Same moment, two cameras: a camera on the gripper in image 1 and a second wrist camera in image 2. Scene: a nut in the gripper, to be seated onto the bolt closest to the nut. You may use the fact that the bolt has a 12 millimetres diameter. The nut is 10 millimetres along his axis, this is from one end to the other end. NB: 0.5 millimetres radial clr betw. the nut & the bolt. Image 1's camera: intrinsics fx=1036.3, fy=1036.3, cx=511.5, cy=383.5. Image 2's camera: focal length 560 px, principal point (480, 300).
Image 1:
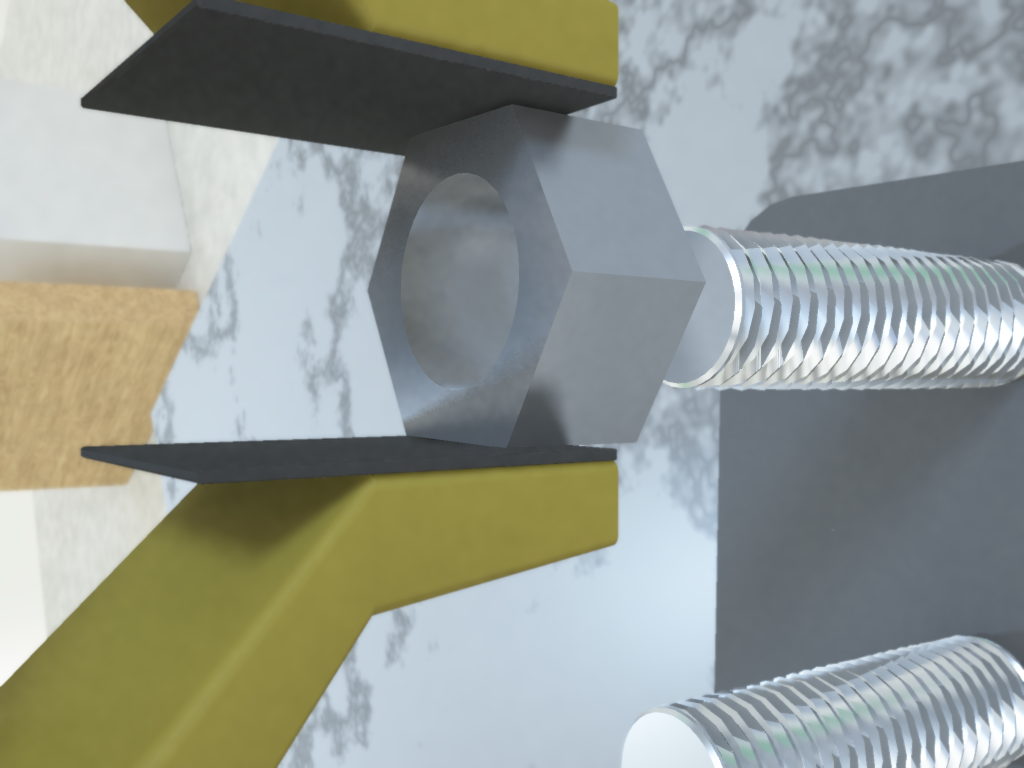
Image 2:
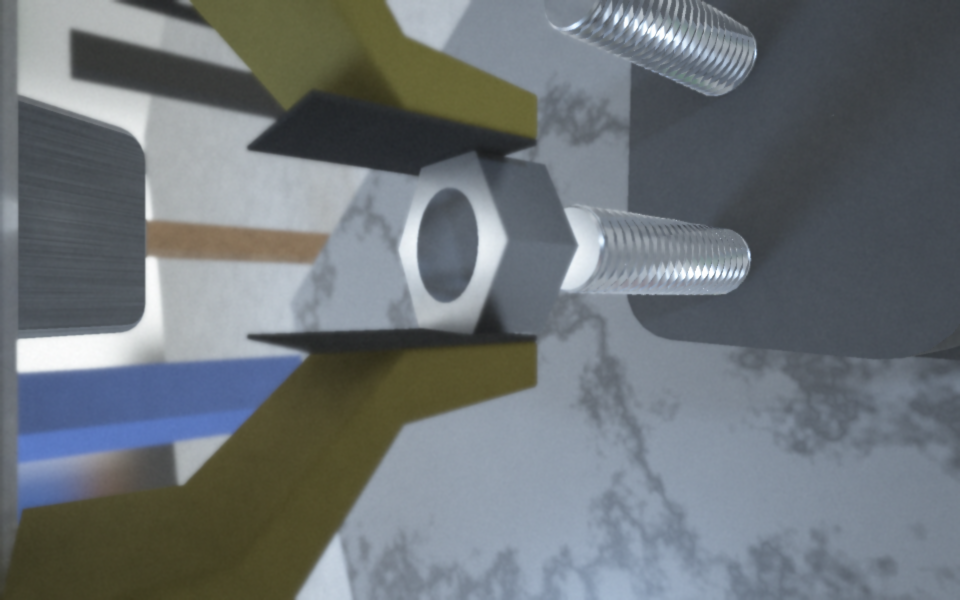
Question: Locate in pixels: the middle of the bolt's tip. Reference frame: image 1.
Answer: (679, 307)

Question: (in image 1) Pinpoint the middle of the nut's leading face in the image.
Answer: (584, 291)

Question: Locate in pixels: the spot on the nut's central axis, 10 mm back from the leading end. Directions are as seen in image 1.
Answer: (457, 282)

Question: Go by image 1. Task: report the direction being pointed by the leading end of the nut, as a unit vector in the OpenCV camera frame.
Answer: [0.81, 0.00, 0.59]

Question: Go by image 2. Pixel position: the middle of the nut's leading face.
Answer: (514, 250)

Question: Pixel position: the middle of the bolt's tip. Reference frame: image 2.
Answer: (567, 248)

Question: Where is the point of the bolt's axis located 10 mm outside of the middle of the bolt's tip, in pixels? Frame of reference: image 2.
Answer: (511, 243)

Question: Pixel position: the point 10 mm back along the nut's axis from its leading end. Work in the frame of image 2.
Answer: (446, 245)

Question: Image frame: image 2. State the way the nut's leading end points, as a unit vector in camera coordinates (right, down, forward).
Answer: [0.81, 0.00, 0.59]

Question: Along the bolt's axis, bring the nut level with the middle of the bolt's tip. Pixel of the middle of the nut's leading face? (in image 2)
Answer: (564, 254)

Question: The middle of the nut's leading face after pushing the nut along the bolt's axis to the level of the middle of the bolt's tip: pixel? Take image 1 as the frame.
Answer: (684, 297)

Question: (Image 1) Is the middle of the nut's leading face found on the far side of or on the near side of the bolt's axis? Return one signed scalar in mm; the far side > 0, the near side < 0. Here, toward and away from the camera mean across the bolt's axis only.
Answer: -0.5

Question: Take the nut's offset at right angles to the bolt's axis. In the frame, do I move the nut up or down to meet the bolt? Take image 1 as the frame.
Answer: down

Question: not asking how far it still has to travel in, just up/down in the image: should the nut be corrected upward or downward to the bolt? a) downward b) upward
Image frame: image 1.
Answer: a

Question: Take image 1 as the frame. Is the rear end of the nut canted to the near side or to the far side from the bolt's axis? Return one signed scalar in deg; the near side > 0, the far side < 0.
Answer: 2

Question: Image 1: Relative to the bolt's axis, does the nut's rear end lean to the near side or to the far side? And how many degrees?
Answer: near side, 2°

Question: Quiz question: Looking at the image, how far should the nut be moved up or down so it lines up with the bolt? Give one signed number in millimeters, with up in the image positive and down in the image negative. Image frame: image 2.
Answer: +0.7 mm

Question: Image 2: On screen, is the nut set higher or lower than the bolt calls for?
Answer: lower

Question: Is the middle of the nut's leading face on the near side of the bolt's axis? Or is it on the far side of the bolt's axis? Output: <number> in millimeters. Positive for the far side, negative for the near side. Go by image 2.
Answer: 0.4
